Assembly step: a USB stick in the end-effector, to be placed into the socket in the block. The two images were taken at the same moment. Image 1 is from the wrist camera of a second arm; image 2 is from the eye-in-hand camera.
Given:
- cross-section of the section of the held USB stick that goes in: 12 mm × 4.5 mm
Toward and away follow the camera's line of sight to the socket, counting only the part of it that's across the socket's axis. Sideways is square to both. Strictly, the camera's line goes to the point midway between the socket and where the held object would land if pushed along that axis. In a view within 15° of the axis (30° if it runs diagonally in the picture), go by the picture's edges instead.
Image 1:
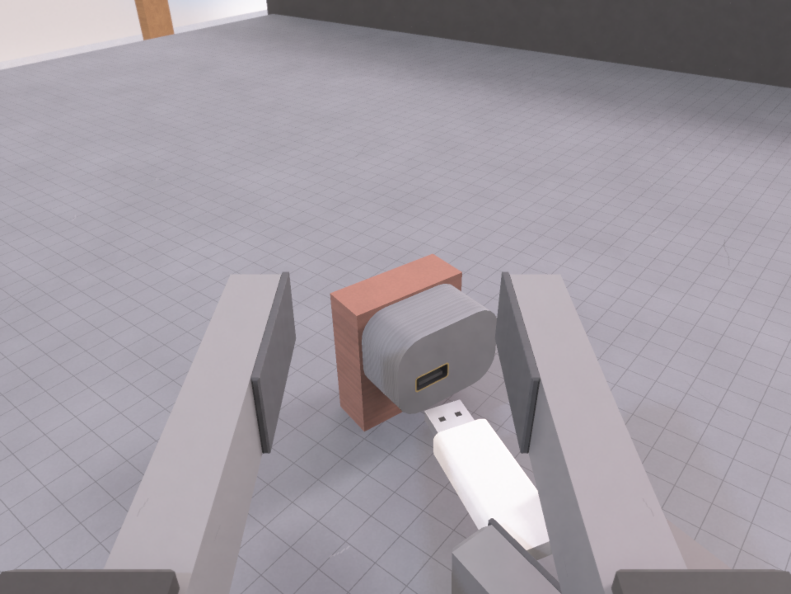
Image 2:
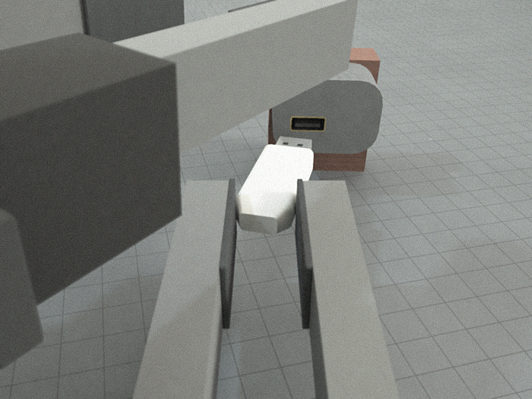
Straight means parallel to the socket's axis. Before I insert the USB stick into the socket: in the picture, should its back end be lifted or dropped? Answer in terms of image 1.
Lifted
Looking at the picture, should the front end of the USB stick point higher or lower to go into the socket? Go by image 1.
lower
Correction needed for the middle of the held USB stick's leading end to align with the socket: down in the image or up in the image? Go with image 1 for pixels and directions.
Up
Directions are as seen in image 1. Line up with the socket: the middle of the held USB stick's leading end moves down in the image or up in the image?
Up
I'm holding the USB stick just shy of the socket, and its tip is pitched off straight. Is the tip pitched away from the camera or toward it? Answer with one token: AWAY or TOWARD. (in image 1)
AWAY
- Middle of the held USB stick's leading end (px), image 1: [442, 409]
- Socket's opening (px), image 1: [432, 377]
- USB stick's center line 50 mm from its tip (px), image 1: [528, 540]
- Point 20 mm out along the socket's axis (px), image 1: [473, 412]
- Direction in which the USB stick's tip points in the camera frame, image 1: [-0.36, -0.50, 0.78]
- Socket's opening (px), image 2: [307, 124]
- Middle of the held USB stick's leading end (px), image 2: [295, 143]
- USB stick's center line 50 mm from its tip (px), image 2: [261, 216]
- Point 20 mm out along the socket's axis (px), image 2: [311, 147]
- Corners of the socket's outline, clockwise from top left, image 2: [291, 117], [325, 118], [323, 130], [291, 129]
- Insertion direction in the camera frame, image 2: [0.00, -0.54, 0.84]
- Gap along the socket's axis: 11 mm
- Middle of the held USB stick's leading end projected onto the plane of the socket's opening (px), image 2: [294, 129]
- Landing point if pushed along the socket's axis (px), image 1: [419, 389]
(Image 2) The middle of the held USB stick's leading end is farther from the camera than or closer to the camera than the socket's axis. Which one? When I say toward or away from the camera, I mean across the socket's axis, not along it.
Farther
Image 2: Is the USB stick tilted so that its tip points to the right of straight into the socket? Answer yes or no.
yes
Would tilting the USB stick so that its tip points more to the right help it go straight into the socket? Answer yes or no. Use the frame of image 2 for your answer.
no
